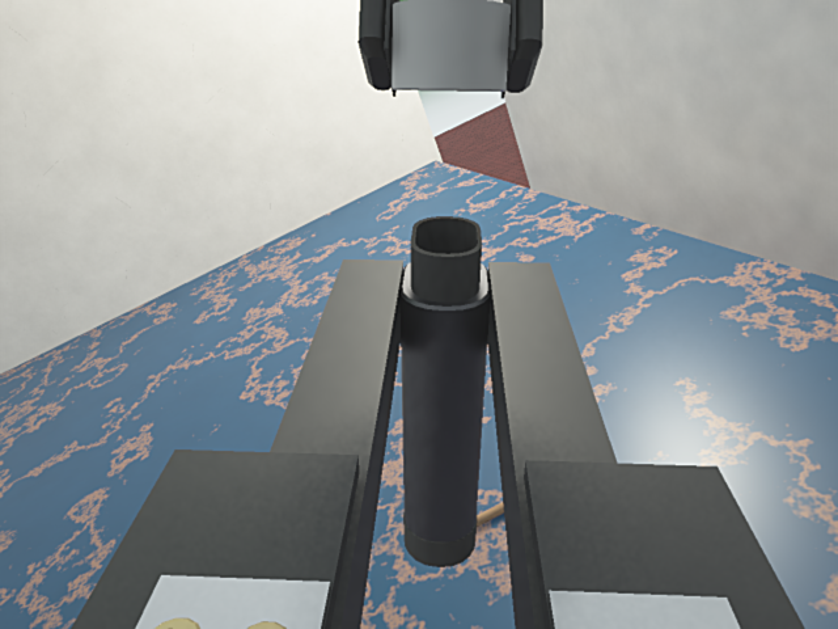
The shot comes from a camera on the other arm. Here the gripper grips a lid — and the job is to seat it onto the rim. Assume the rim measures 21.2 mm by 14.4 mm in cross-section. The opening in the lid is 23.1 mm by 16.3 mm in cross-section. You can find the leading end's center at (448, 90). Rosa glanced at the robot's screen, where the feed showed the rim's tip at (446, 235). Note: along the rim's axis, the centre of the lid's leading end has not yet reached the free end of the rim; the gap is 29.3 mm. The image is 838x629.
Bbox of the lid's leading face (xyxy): [392, 89, 505, 91]
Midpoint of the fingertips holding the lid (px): (448, 75)
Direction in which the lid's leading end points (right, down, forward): [-0.02, 0.94, 0.33]
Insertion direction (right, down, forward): [0.00, 0.87, 0.50]
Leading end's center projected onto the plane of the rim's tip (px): (445, 243)
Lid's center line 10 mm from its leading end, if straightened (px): (449, 29)
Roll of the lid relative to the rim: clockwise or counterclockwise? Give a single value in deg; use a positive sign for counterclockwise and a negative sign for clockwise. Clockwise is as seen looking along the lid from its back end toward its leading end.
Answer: +2
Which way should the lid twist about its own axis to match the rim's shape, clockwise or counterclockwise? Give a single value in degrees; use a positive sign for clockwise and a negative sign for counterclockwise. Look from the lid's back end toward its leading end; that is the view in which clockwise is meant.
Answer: +2
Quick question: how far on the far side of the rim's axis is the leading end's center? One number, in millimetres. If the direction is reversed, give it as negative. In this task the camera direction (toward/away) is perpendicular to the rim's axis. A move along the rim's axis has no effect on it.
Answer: -4.4
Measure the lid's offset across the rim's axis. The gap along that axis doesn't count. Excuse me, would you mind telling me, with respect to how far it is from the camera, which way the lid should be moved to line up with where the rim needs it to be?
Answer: Farther from the camera
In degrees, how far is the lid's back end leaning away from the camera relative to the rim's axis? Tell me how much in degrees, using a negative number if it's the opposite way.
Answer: +11
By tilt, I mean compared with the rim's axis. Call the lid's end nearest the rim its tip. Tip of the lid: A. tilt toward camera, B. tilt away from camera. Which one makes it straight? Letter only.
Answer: B
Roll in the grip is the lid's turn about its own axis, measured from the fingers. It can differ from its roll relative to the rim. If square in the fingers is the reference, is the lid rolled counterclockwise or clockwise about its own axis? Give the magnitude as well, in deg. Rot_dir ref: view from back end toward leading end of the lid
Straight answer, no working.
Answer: 2 degrees counterclockwise
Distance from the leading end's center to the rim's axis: 4.4 mm
